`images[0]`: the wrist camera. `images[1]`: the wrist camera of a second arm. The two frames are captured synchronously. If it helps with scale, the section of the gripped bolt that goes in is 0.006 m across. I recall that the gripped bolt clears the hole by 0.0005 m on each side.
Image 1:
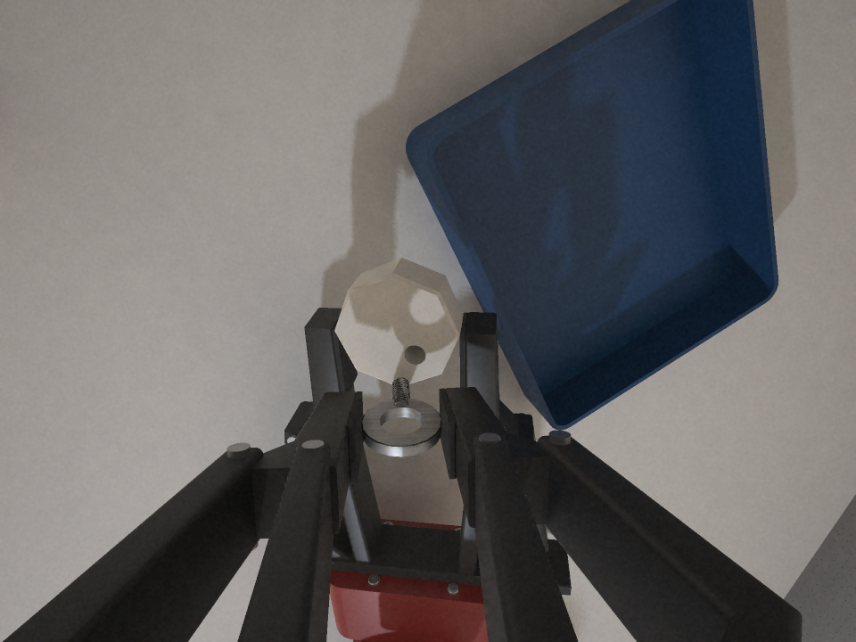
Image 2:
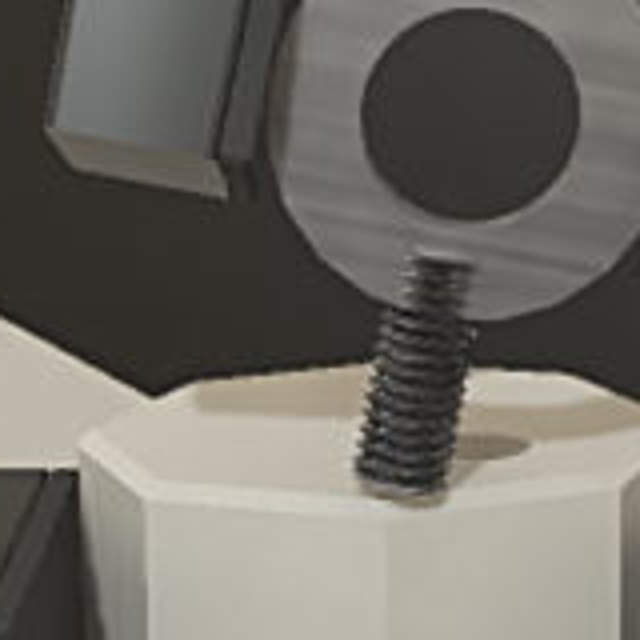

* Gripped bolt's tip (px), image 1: (400, 384)
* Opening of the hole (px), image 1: (414, 355)
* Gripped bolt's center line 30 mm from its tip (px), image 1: (402, 442)
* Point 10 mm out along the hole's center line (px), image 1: (409, 370)
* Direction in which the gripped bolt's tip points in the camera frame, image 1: [-0.06, -0.42, 0.90]
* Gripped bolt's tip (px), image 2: (398, 482)
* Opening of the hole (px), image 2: (477, 446)
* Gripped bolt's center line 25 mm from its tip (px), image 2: (481, 68)
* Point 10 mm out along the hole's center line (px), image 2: (475, 293)
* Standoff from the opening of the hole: 1 mm
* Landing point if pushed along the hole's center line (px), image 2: (398, 494)
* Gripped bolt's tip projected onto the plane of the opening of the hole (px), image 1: (401, 383)
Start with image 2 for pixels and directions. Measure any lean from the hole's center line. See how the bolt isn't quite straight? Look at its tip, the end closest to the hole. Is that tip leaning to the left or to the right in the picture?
Left
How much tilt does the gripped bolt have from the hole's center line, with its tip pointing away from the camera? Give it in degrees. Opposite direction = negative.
0
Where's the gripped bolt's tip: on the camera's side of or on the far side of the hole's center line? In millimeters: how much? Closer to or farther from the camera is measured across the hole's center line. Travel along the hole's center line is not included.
Camera's side, 11 mm
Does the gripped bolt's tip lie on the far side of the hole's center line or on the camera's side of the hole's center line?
Camera's side
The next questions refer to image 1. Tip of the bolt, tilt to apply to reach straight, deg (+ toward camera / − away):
4°
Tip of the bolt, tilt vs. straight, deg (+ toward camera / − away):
-4°
